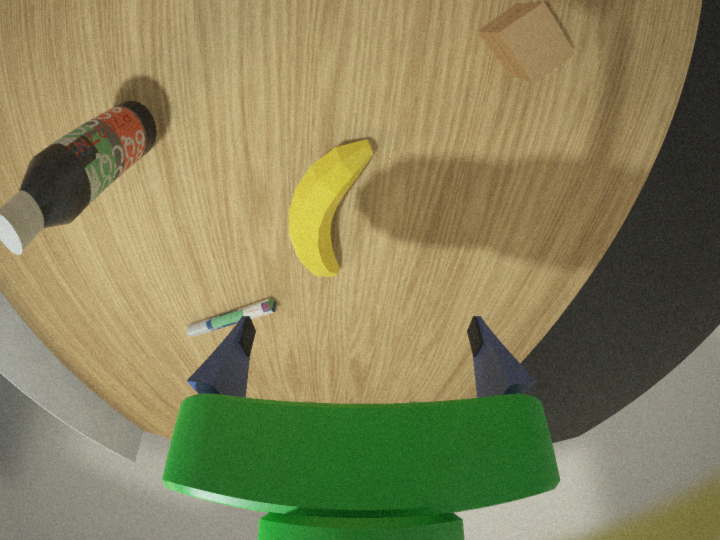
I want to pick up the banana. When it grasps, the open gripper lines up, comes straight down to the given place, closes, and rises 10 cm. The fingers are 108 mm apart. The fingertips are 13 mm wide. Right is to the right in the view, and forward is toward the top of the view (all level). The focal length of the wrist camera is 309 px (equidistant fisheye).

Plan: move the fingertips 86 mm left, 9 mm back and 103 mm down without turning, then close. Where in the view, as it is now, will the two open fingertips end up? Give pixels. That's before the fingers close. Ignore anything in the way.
[192, 224] and [318, 219]

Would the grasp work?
No.

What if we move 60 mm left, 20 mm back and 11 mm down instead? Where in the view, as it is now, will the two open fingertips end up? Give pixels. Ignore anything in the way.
[179, 324] and [351, 331]

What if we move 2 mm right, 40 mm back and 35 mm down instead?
[283, 317] and [445, 317]
